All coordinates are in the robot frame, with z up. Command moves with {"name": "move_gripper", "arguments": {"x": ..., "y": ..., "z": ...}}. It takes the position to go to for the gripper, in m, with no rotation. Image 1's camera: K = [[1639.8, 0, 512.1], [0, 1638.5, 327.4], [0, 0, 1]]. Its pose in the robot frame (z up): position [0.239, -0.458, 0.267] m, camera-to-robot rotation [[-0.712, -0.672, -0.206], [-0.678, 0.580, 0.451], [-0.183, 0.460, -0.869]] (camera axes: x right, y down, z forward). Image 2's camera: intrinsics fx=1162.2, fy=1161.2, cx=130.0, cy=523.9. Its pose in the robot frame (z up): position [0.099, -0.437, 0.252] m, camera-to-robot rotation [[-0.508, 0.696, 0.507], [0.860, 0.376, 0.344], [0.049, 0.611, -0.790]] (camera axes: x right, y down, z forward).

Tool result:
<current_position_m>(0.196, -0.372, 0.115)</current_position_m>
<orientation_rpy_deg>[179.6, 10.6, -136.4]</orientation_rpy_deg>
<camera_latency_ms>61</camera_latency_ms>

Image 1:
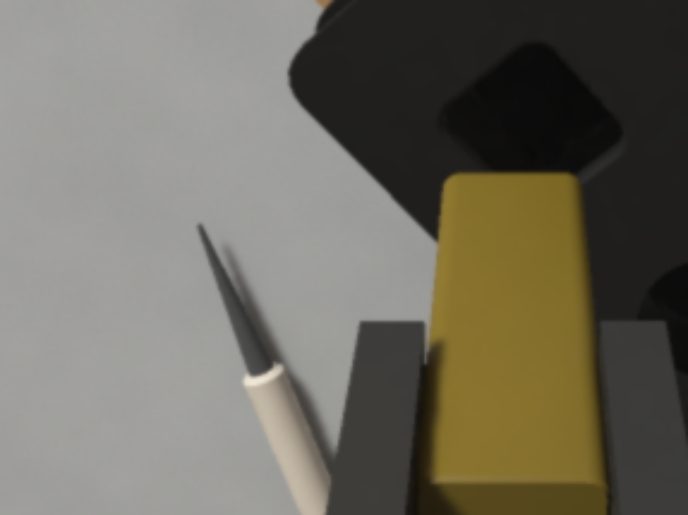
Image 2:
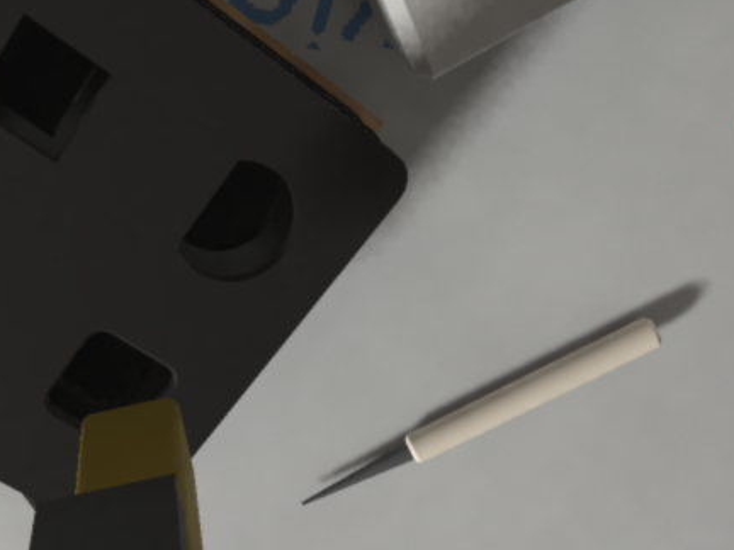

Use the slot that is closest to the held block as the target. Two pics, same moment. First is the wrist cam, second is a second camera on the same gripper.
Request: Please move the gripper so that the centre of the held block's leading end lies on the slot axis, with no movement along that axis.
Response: {"name": "move_gripper", "arguments": {"x": 0.199, "y": -0.374, "z": 0.115}}

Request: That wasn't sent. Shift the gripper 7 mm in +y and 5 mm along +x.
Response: {"name": "move_gripper", "arguments": {"x": 0.201, "y": -0.365, "z": 0.115}}
